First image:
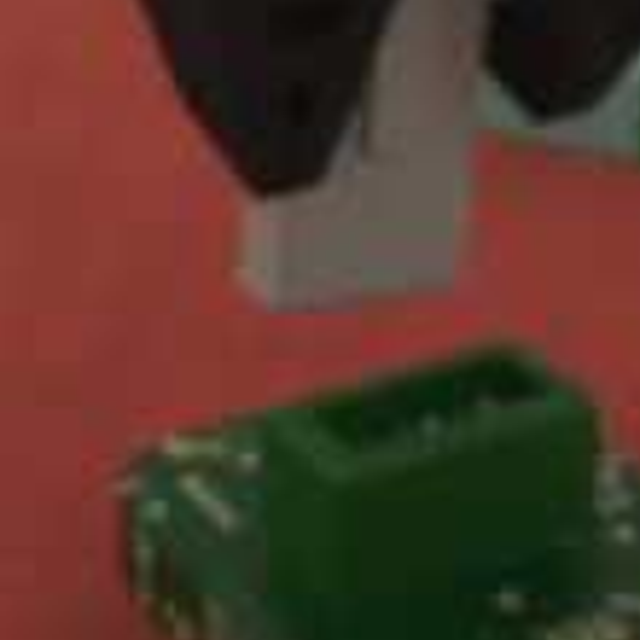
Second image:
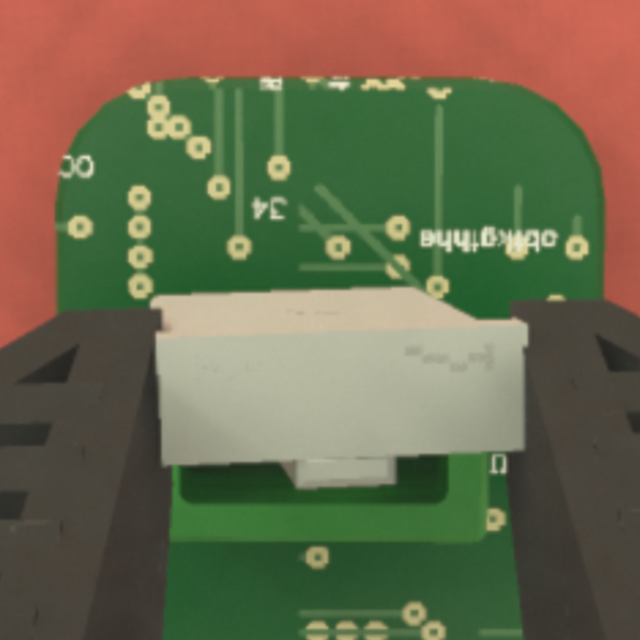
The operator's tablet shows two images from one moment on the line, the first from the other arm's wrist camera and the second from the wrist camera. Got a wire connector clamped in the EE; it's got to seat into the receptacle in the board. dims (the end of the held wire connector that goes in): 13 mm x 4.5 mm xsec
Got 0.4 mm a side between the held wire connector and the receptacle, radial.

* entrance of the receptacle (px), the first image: (430,401)
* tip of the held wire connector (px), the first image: (349,286)
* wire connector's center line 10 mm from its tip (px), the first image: (364,125)
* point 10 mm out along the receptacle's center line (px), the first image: (432,243)
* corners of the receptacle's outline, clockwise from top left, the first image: (304,411), (502,353), (554,390), (353,453)
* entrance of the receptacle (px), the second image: (313,454)
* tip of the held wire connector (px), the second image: (286,337)
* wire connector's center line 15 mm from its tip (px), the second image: (328,377)
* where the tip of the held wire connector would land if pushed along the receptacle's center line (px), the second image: (287,324)
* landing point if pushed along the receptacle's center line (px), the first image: (349,358)
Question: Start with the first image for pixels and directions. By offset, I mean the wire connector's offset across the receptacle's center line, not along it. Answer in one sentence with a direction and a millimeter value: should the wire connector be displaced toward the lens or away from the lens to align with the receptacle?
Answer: It should be displaced 4.9 mm toward the lens.
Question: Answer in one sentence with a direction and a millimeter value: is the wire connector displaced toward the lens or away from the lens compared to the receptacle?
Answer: It is displaced 4.9 mm away from the lens.
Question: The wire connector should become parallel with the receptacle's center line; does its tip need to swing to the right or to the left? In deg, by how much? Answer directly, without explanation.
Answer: 5° right
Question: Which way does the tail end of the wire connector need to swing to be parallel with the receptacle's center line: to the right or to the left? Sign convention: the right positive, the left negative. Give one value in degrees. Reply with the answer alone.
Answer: -5
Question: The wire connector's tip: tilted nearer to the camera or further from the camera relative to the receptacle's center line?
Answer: nearer
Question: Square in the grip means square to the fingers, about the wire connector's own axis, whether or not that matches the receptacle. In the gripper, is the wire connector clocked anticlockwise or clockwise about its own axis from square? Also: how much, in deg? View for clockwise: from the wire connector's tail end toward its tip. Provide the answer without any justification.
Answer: 0°
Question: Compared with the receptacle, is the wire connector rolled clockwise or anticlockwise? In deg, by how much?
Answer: 1° anticlockwise
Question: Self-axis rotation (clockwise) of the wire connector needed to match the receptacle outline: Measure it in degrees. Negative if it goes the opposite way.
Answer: 1
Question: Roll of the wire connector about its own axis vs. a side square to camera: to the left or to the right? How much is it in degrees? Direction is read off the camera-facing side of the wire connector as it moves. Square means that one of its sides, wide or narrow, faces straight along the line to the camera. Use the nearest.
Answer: 35° right
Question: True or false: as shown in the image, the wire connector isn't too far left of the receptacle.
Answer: False
